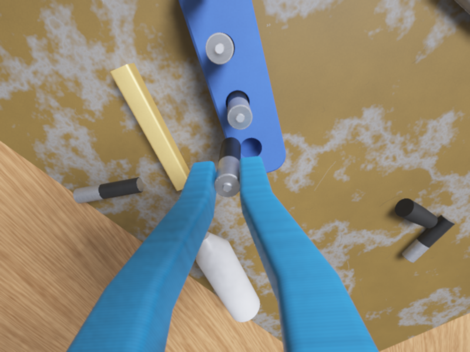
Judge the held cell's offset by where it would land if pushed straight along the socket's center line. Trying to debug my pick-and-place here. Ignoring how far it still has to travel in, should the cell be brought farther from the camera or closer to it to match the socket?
Farther
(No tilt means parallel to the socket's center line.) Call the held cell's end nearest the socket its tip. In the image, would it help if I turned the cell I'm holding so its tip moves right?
No
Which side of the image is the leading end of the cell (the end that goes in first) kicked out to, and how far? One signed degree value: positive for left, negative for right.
-2°
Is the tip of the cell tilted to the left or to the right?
The tip is tilted to the right.
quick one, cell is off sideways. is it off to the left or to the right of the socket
to the left
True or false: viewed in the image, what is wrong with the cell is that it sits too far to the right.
False
